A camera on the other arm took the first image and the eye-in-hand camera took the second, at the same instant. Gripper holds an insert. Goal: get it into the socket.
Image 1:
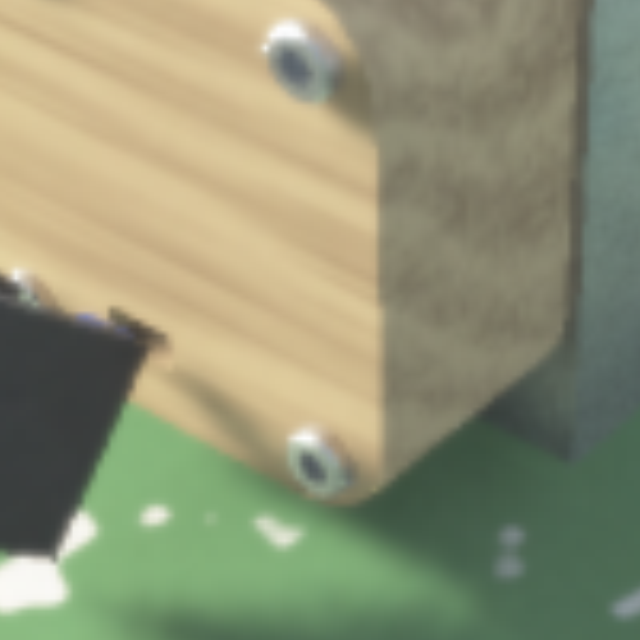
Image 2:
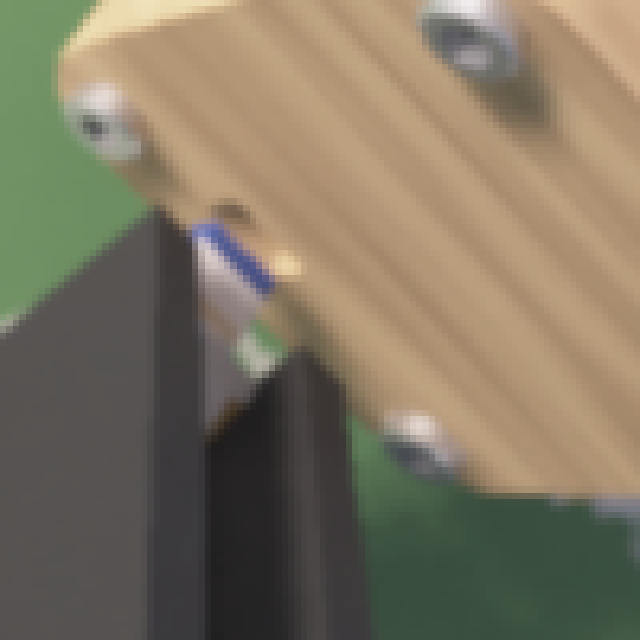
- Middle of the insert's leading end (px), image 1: [112, 336]
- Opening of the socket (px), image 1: [141, 337]
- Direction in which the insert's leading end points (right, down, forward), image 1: [0.55, -0.52, 0.66]
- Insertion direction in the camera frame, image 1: [0.57, -0.48, 0.66]
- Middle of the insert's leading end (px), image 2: [237, 252]
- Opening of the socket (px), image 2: [255, 238]
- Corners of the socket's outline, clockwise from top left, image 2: [205, 205], [236, 200], [305, 272], [273, 276]
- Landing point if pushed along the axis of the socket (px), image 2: [253, 227]
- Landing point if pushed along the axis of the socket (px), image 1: [131, 323]
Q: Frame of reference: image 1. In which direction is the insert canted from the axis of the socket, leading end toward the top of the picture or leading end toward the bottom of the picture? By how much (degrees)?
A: 2° up
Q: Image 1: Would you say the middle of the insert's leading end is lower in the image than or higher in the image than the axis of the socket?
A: Higher
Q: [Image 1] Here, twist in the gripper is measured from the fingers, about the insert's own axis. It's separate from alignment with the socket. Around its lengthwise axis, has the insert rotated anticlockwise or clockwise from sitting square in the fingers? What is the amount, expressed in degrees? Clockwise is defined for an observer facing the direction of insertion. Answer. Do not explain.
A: 0°
